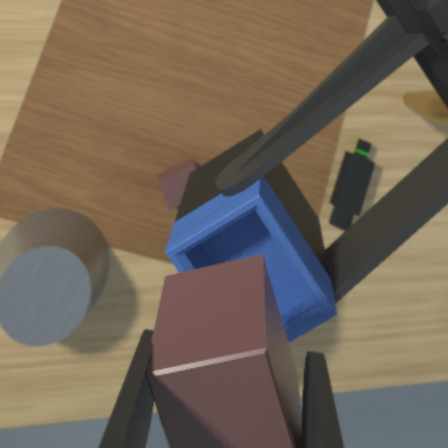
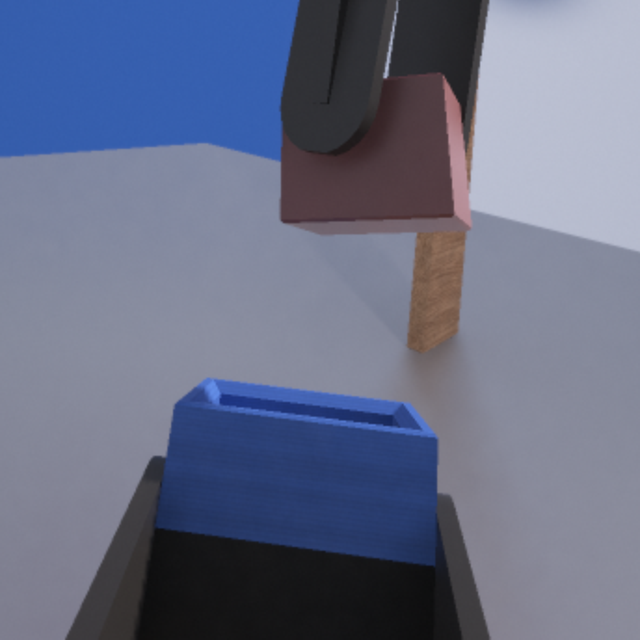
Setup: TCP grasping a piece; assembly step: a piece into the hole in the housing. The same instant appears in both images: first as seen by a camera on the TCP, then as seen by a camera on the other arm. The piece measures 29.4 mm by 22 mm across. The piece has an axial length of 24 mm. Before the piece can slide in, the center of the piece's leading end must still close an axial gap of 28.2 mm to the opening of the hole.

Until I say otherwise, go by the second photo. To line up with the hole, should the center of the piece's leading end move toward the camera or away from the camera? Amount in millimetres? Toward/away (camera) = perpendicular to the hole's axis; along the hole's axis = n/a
away, 2.3 mm
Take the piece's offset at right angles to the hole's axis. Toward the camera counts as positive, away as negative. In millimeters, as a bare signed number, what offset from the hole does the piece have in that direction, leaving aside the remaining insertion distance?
2.3
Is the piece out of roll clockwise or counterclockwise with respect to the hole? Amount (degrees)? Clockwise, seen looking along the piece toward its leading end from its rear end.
clockwise, 18°
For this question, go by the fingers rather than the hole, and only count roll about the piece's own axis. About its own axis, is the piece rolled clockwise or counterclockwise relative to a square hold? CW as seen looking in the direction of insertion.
counterclockwise
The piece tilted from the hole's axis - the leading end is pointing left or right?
right
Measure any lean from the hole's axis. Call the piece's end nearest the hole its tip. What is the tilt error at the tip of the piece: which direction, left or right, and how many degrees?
Right, 6°
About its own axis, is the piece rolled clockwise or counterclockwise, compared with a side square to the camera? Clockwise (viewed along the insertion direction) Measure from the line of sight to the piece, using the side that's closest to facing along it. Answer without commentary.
clockwise
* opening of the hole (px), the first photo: [250, 283]
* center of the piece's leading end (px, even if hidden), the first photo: [231, 323]
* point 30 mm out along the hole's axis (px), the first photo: [246, 375]
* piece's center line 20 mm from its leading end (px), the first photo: [228, 414]
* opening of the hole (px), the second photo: [306, 402]
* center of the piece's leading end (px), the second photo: [379, 227]
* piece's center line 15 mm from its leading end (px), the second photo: [376, 142]
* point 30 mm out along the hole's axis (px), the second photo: [323, 211]
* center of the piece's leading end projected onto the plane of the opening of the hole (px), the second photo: [369, 412]
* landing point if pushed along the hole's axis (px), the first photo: [238, 247]
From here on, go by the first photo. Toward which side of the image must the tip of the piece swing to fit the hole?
Right
